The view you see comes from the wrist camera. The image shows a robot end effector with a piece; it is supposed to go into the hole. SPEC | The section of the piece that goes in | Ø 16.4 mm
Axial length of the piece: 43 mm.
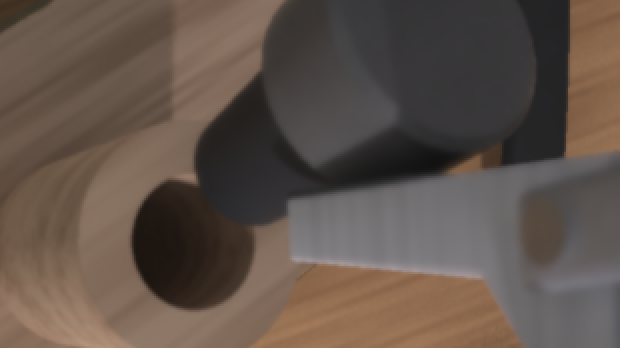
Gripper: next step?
Swing the piece's back end 11.7° toward the bottom of the picture, pivoting on its tip. Shift the piece 7.9 mm toward the bottom of the picture and 7.0 mm toward the viewer. Then slide it straight in.
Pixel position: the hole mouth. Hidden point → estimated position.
x=194, y=242
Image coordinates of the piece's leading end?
x=248, y=168
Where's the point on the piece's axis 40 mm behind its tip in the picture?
x=427, y=37
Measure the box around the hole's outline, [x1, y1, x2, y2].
[131, 174, 255, 310]
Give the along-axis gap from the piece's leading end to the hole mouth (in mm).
3.9 mm
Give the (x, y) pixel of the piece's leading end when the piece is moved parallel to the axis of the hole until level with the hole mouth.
x=234, y=171
